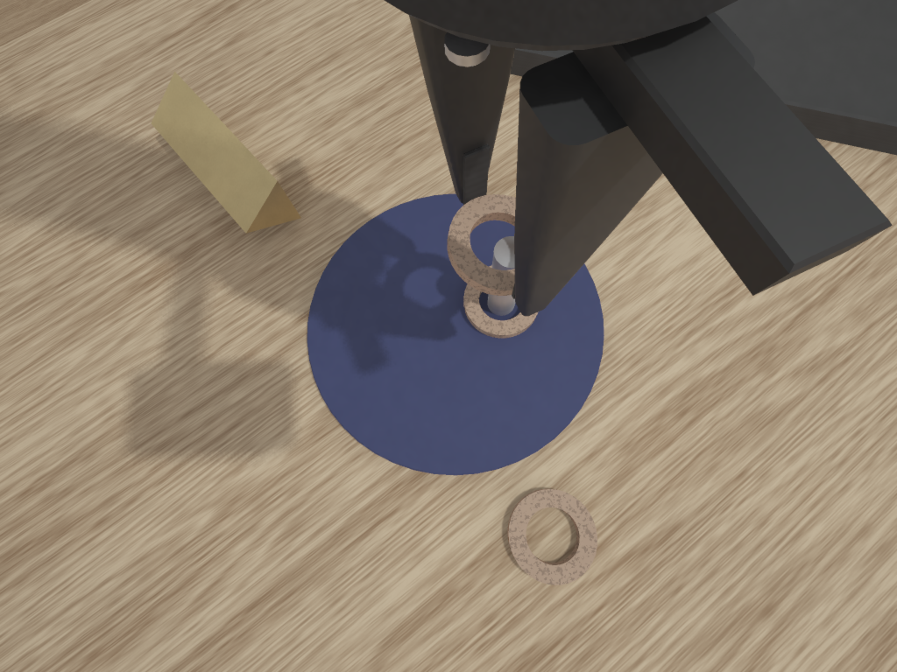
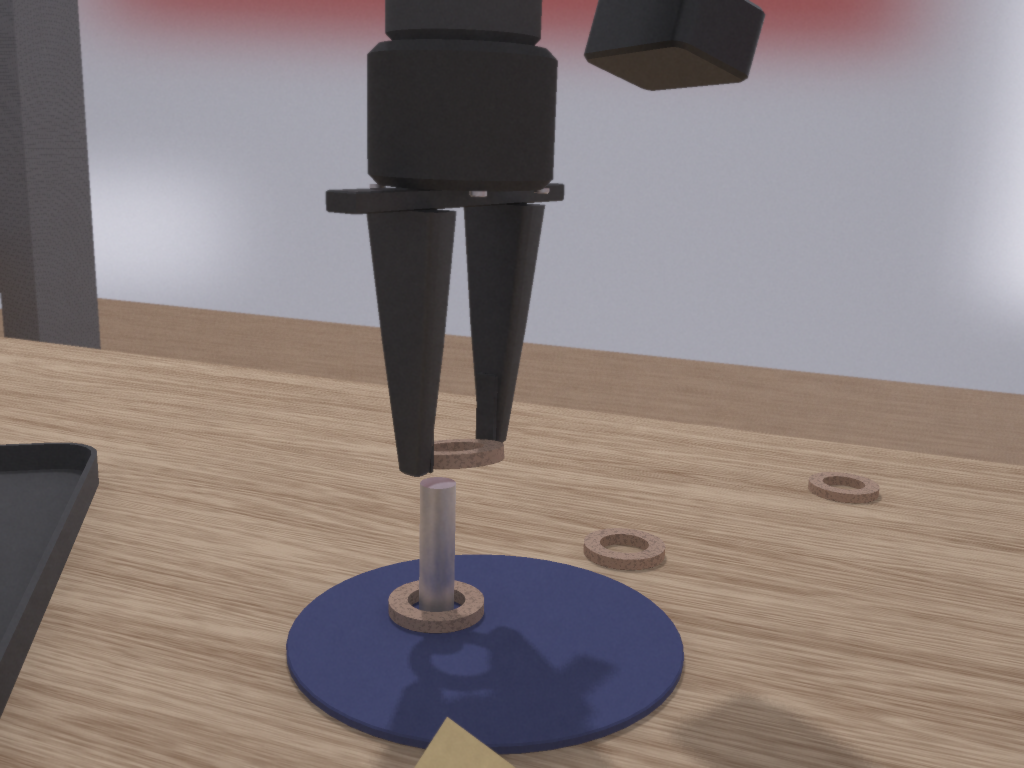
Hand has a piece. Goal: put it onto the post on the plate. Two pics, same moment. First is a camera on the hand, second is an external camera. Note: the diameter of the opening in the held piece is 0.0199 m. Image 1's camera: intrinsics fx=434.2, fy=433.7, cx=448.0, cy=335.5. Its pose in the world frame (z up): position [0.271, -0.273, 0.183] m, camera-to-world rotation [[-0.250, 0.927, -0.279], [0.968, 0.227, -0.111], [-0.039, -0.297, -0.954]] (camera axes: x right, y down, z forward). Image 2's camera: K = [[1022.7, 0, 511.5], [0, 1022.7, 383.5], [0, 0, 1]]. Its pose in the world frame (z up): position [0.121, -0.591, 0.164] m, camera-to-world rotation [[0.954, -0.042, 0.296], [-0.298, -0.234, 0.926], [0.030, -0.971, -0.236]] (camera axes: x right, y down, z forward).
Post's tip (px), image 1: [511, 251]
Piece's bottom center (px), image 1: [498, 247]
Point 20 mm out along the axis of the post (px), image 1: [518, 219]
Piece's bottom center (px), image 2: [454, 460]
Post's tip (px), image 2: [438, 482]
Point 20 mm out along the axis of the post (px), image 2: [438, 425]
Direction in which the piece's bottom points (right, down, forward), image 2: [0.04, 0.99, 0.10]
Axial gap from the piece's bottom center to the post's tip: 8.9 mm
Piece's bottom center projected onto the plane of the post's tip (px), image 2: [454, 486]
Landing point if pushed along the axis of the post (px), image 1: [496, 260]
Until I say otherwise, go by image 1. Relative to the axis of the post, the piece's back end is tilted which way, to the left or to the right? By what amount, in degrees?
Right, 9°
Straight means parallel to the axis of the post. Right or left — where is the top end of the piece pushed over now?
It is pushed over to the right.
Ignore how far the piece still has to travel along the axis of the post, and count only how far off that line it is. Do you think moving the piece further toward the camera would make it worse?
Yes
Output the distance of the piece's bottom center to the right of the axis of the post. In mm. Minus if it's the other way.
-4.5
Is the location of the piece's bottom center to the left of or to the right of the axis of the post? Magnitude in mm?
Left, 4.5 mm
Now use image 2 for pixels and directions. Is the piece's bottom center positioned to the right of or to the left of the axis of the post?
Right
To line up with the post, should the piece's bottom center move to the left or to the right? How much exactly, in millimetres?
Left, 5.4 mm
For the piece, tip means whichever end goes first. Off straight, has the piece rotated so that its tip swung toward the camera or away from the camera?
Toward the camera
